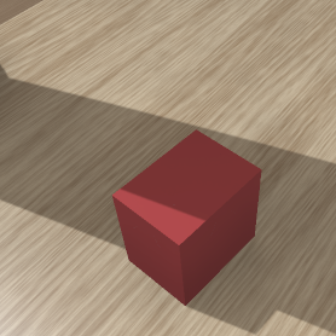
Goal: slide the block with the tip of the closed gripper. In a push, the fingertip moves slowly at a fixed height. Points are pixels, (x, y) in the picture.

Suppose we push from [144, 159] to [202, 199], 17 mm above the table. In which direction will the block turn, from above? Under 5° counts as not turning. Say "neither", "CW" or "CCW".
CW
